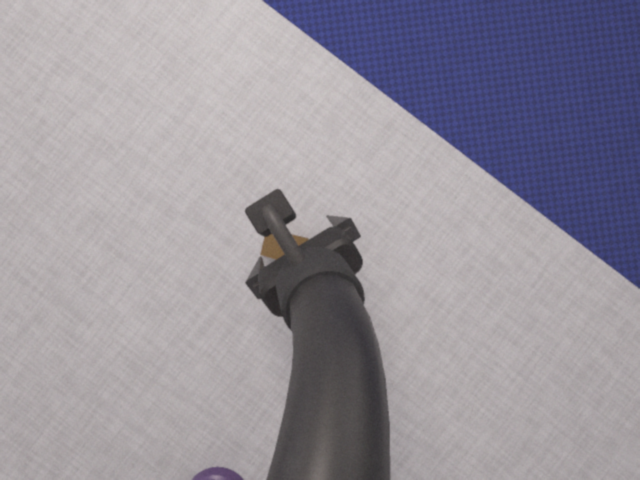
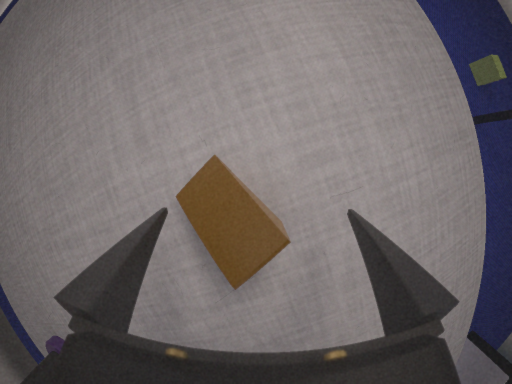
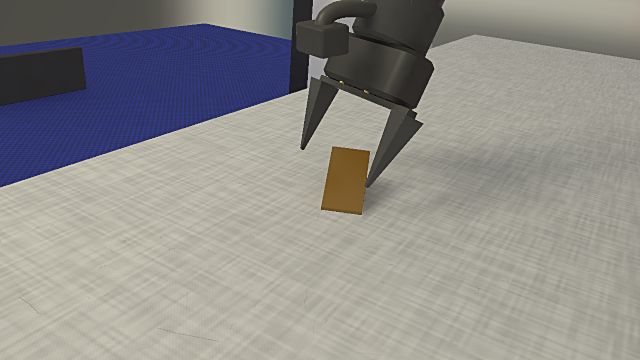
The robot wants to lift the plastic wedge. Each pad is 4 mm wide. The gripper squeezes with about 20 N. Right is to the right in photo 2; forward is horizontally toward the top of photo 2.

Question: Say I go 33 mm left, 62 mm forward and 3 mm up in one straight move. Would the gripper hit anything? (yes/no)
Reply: no
